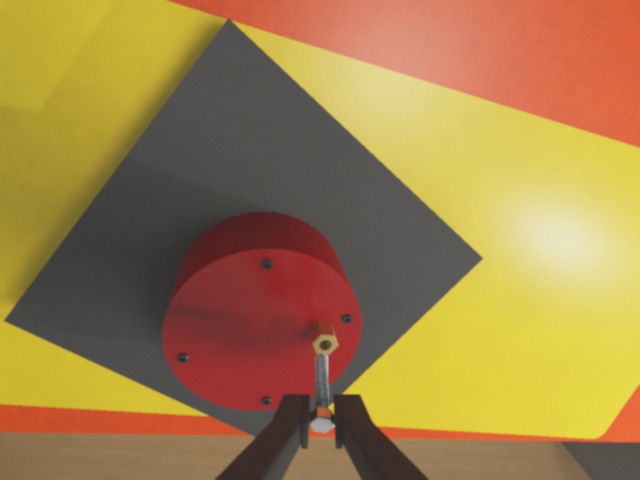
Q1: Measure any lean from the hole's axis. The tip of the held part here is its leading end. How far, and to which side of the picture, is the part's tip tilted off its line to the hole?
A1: 10° to the right

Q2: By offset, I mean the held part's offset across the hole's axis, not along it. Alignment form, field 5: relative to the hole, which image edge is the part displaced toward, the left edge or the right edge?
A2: Left edge

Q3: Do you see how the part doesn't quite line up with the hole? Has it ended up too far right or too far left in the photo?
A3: It's ended up too far left.
